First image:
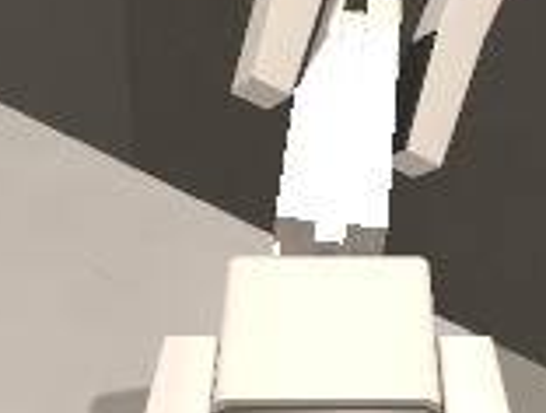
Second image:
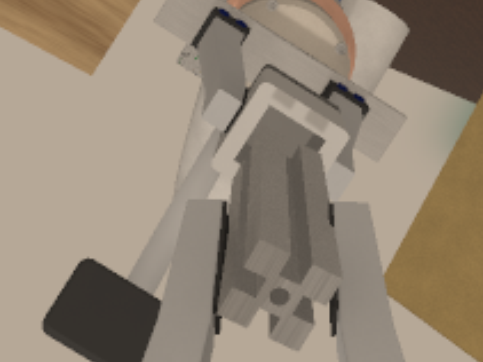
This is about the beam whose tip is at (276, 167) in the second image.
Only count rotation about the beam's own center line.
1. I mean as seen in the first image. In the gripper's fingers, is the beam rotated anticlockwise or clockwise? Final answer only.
anticlockwise
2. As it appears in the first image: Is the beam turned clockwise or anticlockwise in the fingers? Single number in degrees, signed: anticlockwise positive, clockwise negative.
27
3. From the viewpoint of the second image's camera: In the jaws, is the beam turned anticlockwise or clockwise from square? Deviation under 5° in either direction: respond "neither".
clockwise
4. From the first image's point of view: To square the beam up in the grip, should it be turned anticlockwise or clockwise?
clockwise
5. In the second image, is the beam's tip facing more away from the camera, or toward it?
away
